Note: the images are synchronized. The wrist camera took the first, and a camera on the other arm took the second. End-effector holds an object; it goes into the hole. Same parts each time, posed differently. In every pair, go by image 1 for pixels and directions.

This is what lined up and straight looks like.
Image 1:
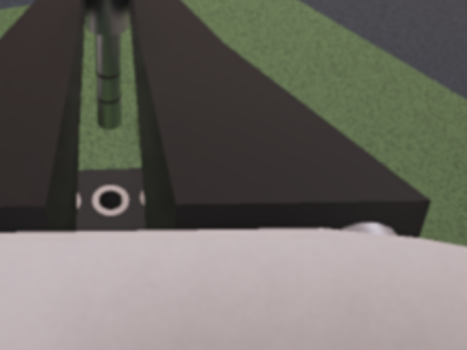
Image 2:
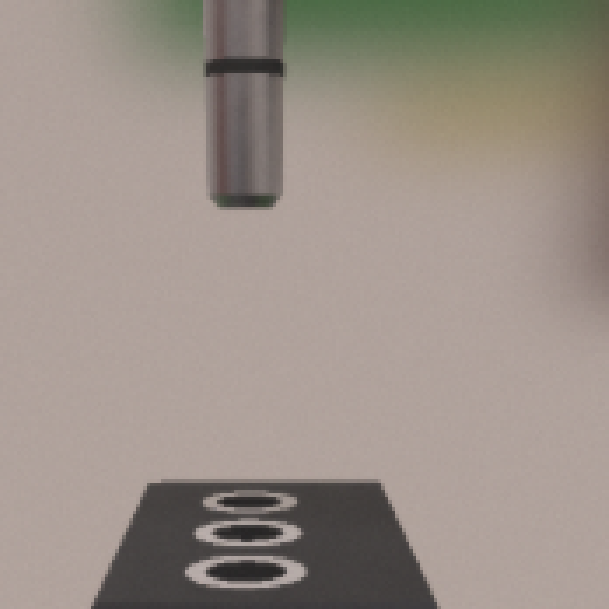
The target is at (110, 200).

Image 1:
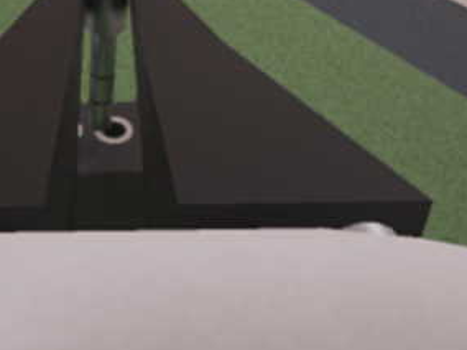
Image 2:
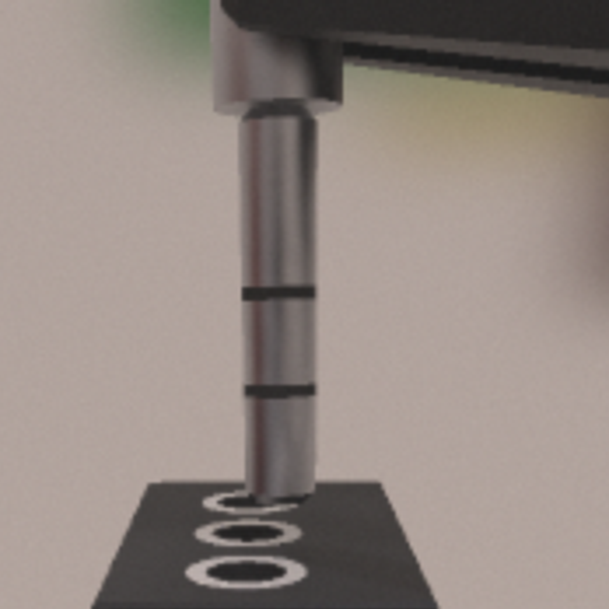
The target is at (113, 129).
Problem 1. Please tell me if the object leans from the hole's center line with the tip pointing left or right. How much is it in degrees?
2.3 degrees left

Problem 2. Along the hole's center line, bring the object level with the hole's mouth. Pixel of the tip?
(99, 137)

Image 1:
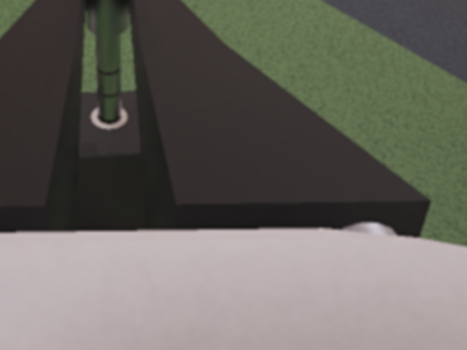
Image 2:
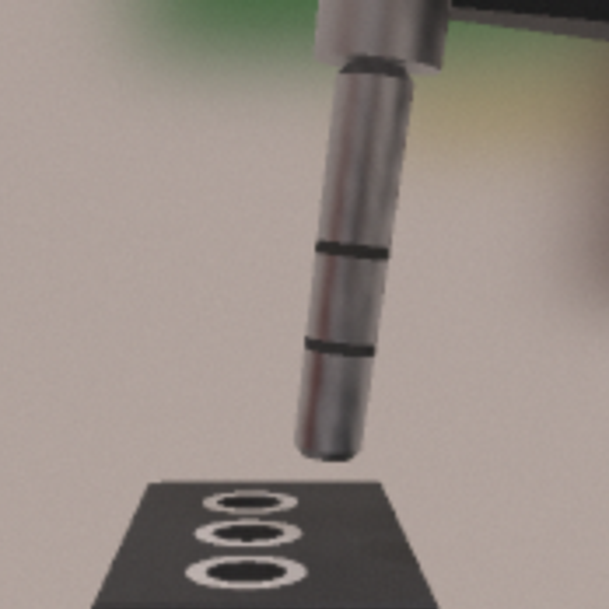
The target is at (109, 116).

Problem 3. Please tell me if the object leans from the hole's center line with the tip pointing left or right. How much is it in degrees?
0.2 degrees right

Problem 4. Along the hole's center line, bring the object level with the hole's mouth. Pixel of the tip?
(109, 134)

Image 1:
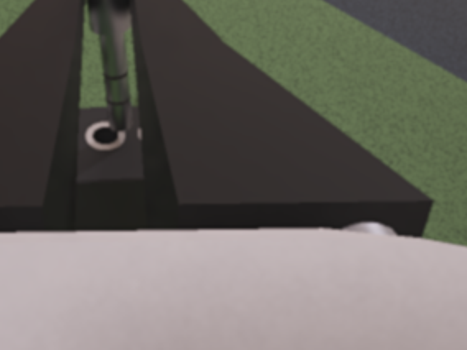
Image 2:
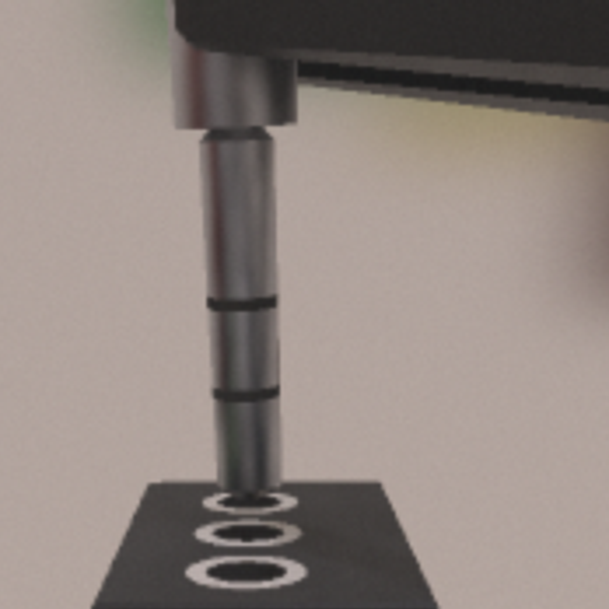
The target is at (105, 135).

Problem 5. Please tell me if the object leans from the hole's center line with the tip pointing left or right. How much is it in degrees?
4.5 degrees right

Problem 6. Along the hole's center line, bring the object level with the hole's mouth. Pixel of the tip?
(121, 135)
